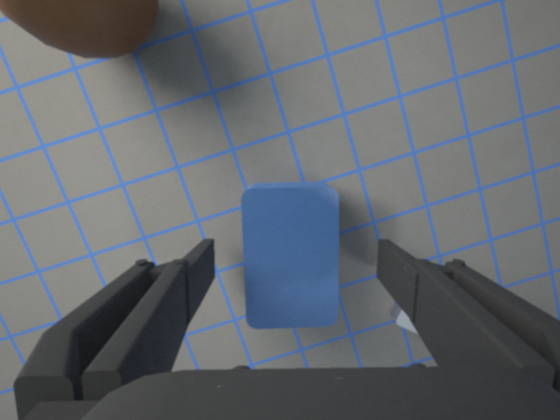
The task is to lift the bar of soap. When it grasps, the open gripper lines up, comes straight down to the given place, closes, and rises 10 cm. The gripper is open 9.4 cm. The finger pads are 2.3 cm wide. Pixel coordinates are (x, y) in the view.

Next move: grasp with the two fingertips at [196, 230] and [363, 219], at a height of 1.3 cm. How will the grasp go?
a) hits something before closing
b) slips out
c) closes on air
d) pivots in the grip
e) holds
e
